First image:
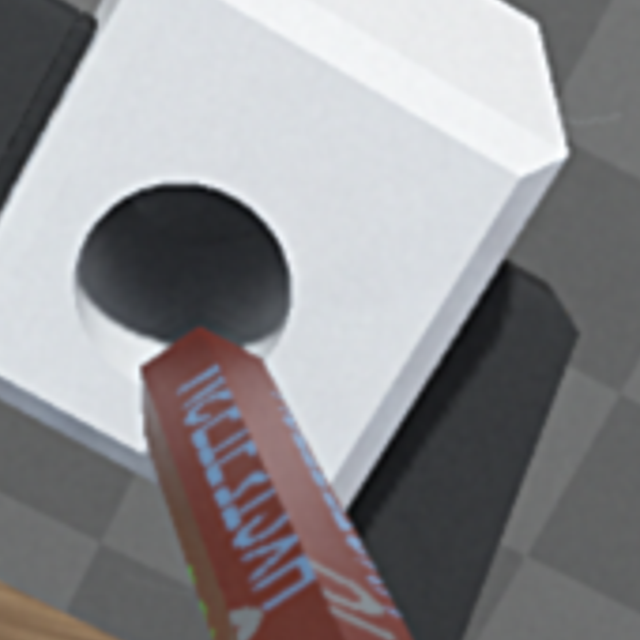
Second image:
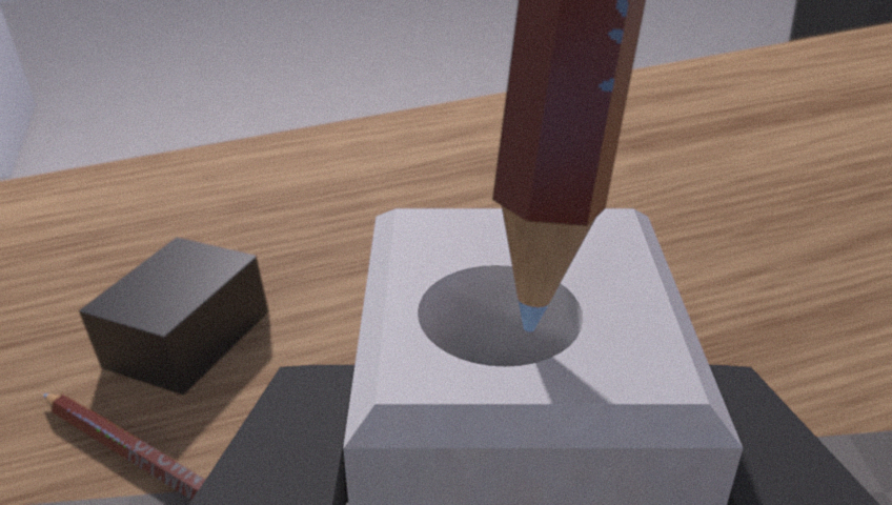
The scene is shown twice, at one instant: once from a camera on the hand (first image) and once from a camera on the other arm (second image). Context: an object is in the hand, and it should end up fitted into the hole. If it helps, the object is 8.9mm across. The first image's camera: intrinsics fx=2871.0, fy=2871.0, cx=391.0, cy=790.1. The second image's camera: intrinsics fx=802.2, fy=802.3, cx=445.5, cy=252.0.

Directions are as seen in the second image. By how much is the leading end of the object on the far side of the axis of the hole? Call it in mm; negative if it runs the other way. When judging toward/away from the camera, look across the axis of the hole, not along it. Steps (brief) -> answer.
The second image: leading end at [528, 329], hole at [499, 311]
The first image: leading end at [184, 354], hole at [182, 289]
Let g be the gap along the axis, d the offset away from the second image's camera, and s the offset to the right in the second image
s ≈ 2.5 mm
In the second image it looks -1.3 mm out along the axis: 0.79 g + 0.61 d - 0.01 s = -1.3
In the first image it looks 4.1 mm out along the axis: 0.3 g - 0.87 d + 0.39 s = 4.1
Solving: g = 0.9 mm, d = -3.3 mm
Final answer: -3.3

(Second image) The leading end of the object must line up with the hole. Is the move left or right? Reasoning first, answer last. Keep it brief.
Leading end at [528, 329], hole at [499, 311]
Gap along the axis ≈ 0.9 mm
Pushed straight in, it lands at [528, 337]
Its miss has a component of 29.8 px right
Scale that way ≈ 11.81 px/mm
Offset = 29.8 / 11.81 = 2.5 mm
Final answer: left

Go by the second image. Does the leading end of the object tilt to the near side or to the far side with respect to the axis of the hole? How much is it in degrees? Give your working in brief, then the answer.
Leading end at [528, 329]
20 mm back along its center line: [567, 89]
If it were straight, that would be at [545, 101]
The difference has a component of 17.5 px to the far side
At about 5.45 px/mm, that's 17.5 / 5.45 = 3.2 mm
Its rear end leans asin(3.2 / 20) = 9° that way, so its leading end points to the near side
Final answer: near side, 9°

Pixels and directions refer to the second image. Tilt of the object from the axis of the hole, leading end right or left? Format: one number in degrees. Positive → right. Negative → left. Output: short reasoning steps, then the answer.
Leading end at [528, 329]
20 mm back along its center line: [567, 89]
If it were straight, that would be at [545, 101]
The difference has a component of 23.1 px right
At about 14.29 px/mm, that's 23.1 / 14.29 = 1.6 mm
Its rear end leans asin(1.6 / 20) = 5° that way, so its leading end points left
Final answer: -5
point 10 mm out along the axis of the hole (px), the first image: [173, 337]
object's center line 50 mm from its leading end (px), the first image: [286, 590]
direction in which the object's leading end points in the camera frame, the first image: [-0.17, -0.37, 0.91]
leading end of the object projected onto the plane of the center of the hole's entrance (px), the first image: [185, 350]

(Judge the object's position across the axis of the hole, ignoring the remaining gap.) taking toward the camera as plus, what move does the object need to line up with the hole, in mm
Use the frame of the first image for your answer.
+4.0 mm
